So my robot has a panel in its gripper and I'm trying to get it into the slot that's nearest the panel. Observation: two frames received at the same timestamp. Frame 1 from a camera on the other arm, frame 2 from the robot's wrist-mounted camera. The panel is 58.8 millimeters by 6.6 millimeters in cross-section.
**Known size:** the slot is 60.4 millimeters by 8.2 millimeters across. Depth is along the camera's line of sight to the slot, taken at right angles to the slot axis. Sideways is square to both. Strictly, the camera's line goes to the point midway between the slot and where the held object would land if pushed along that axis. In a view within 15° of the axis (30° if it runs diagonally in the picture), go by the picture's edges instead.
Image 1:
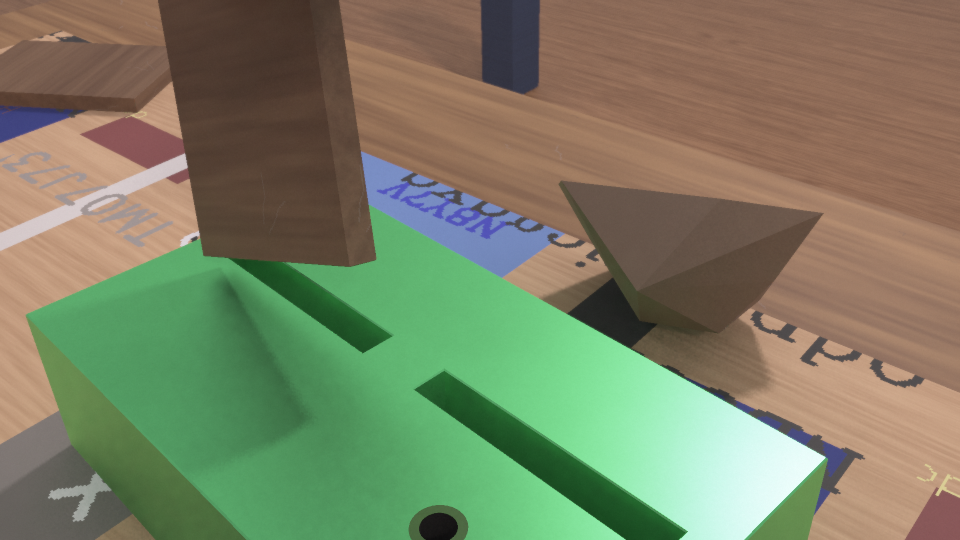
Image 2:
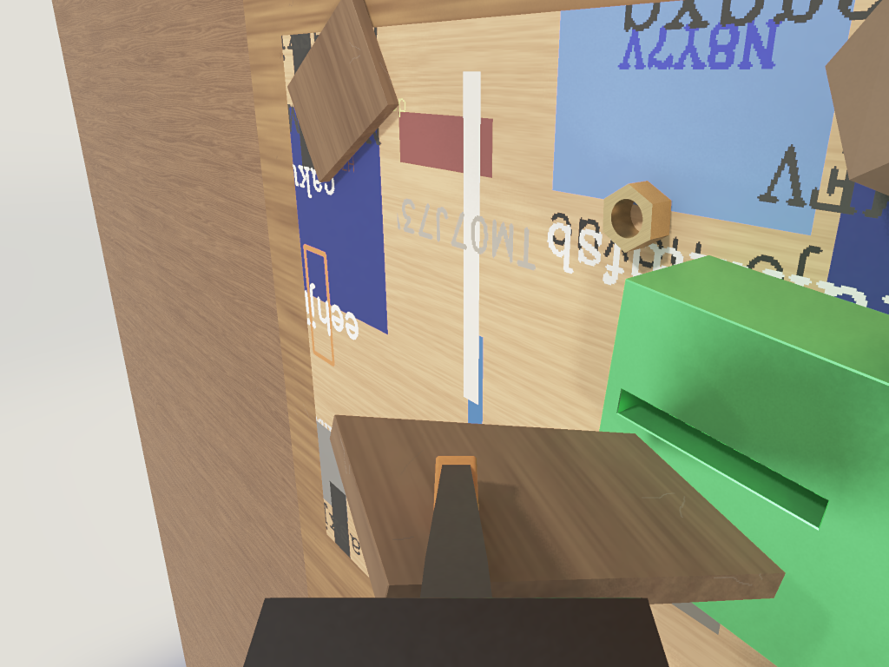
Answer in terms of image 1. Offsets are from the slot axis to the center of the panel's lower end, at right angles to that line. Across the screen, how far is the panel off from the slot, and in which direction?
2 mm to the left

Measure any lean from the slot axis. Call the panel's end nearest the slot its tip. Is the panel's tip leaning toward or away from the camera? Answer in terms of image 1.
It's leaning toward the camera.

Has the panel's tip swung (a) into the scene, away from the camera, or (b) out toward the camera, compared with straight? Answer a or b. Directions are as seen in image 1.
b

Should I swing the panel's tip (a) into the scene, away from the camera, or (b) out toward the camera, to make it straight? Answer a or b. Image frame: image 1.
a

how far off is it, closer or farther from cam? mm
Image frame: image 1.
closer, 9 mm

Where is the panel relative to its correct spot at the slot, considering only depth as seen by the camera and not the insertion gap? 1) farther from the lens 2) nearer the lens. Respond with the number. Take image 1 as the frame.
2

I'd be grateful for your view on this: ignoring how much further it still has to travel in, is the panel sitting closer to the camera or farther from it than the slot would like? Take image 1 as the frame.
closer
